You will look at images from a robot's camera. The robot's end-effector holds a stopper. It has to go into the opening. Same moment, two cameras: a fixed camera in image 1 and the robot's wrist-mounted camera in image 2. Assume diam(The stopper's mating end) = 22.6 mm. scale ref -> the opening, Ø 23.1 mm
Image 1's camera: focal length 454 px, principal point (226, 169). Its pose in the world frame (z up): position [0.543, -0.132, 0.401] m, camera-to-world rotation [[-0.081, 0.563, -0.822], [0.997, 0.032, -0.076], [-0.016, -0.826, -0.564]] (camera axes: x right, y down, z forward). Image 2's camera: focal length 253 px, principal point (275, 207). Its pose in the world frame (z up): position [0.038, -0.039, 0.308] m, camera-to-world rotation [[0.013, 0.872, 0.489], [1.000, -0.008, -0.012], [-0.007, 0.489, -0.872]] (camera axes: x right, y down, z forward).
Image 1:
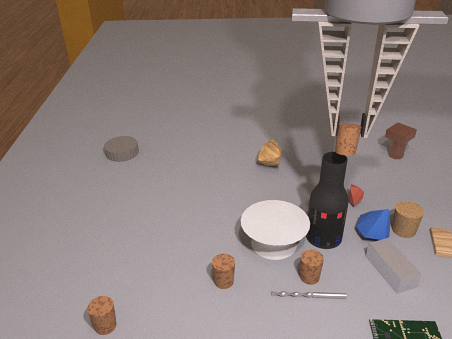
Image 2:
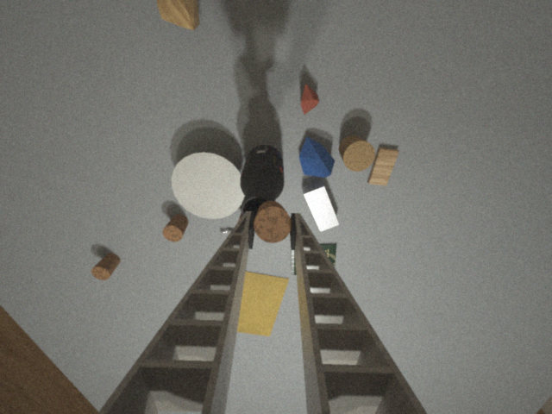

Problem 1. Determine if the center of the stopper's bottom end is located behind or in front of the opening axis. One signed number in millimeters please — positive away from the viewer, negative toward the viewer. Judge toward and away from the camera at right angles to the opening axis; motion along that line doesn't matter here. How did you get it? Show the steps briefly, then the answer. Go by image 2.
Image 2: leading end at (271, 214), opening at (258, 211)
Image 1: leading end at (345, 153), opening at (334, 158)
Let g be the gap along the axis, d the offset away from image 2's camera, and s the offset to the right in image 2
s ≈ 9.9 mm
In image 2 it looks 0.9 mm out along the axis: 0.51 g + 0.86 d - 0.04 s = 0.9
In image 1 it looks 6.7 mm out along the axis: 0.85 g - 0.53 d + 0.04 s = 6.7
Solving: g = 6.1 mm, d = -2.1 mm
Answer: -2.1
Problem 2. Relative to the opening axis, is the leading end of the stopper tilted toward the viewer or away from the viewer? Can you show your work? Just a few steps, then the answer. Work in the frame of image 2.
Leading end at (271, 214)
20 mm back along its center line: (272, 221)
If it were straight, that would be at (270, 229)
The difference has a component of 7.5 px toward the viewer
At about 1.25 px/mm, that's 7.5 / 1.25 = 6.0 mm
Its rear end leans asin(6.0 / 20) = 17° that way, so its leading end points away from the viewer
Answer: away
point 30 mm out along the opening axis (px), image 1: (338, 133)
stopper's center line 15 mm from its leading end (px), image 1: (347, 139)
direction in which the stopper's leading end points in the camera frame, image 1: [-0.07, 0.95, 0.30]
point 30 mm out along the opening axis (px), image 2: (255, 234)
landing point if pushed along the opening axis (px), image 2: (271, 210)
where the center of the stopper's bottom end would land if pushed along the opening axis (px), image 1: (344, 158)
